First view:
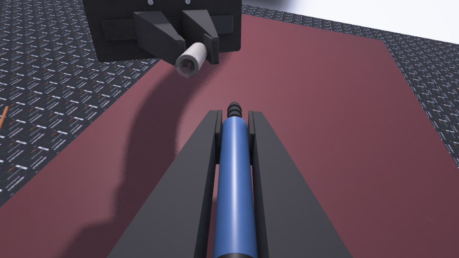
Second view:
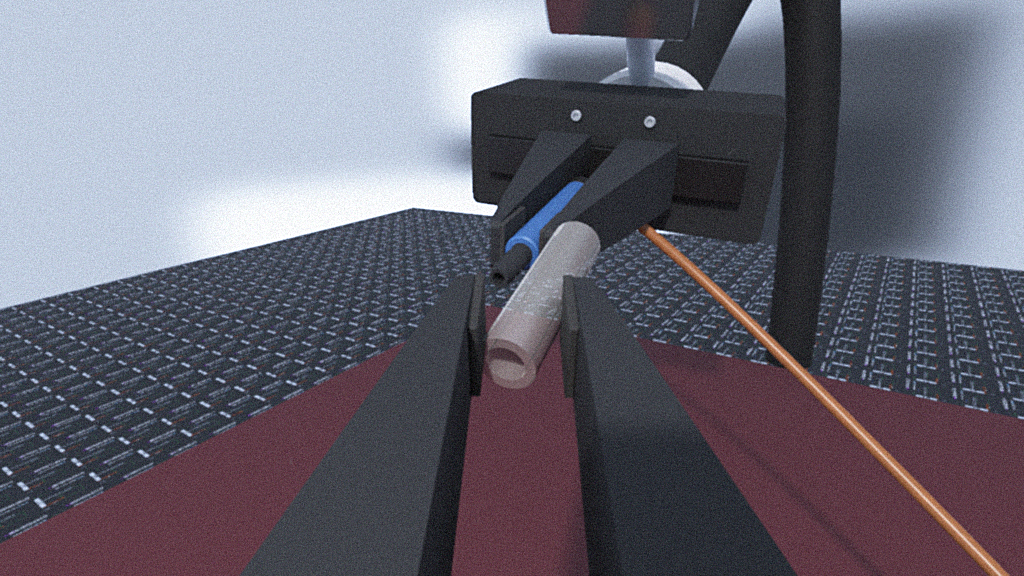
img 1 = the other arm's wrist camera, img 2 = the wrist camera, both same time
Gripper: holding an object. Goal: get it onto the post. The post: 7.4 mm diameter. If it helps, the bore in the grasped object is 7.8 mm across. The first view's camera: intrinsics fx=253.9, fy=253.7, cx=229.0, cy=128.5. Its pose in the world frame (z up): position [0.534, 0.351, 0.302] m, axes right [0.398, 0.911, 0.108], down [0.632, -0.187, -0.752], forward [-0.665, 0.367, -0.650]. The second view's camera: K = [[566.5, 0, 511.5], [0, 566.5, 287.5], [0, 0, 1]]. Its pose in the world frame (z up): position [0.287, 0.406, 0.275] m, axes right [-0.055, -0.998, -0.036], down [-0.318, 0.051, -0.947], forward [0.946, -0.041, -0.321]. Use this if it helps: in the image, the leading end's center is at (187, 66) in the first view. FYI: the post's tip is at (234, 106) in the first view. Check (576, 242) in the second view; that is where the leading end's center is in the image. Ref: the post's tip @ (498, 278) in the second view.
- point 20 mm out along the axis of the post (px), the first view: (234, 90)
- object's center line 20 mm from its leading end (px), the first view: (192, 59)
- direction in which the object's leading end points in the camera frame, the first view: [-0.02, 0.44, -0.90]
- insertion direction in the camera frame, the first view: [-0.01, 0.56, -0.83]
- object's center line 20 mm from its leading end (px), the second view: (551, 286)
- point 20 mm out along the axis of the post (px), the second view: (468, 310)
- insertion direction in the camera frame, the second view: [0.37, -0.42, 0.83]
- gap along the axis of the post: 8 mm
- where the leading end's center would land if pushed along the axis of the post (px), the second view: (585, 231)
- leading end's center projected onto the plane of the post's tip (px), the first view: (184, 72)
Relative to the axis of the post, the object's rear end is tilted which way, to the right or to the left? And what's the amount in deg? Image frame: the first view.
2° right
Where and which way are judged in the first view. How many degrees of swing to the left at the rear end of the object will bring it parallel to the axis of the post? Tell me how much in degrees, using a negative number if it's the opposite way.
2
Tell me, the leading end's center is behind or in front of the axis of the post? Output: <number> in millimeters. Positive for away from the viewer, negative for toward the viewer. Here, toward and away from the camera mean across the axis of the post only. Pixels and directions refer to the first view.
-13
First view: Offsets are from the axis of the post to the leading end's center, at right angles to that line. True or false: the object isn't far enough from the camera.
True
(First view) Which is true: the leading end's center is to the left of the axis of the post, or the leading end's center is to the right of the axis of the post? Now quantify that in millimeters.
27 mm left
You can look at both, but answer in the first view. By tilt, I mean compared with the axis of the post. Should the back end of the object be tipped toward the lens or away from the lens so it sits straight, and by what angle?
Toward the lens, 8°
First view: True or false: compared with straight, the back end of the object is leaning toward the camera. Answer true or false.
false
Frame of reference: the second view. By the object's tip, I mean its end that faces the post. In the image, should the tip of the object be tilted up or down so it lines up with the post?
down
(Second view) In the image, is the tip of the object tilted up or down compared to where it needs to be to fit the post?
up
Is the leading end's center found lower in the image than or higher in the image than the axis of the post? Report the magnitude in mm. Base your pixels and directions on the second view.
18 mm higher
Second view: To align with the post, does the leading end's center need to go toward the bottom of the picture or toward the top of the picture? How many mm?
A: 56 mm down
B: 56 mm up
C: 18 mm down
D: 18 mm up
C
